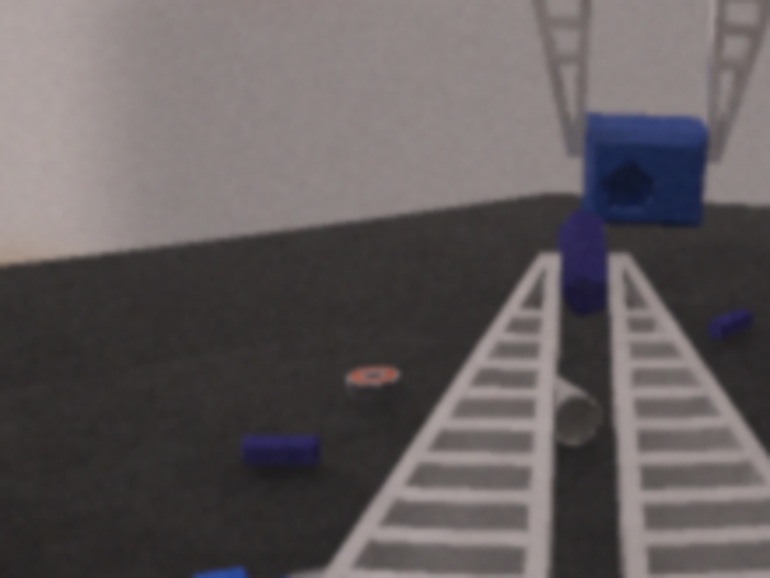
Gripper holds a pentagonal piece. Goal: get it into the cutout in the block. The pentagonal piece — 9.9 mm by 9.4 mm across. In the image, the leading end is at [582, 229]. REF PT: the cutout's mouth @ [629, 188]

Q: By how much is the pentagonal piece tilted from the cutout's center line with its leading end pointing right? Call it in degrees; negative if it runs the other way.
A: -1.0
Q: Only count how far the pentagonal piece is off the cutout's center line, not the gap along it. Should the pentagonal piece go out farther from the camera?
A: No
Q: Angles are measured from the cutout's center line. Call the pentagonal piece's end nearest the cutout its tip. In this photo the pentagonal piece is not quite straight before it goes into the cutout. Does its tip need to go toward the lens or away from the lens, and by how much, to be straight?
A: Away from the lens, 6.5°
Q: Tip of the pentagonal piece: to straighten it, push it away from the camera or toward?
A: Away
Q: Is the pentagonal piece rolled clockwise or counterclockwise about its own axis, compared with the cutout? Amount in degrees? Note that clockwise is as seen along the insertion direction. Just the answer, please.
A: 20.1° counterclockwise
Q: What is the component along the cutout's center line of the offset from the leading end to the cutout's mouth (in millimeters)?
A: 14.8
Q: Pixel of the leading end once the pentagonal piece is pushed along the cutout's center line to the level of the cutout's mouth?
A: [582, 204]
